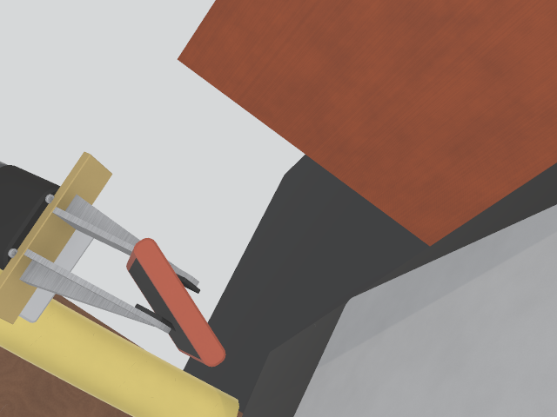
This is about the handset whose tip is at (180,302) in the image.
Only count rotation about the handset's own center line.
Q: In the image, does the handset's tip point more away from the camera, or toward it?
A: Toward
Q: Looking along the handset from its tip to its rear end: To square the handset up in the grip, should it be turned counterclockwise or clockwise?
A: Counterclockwise
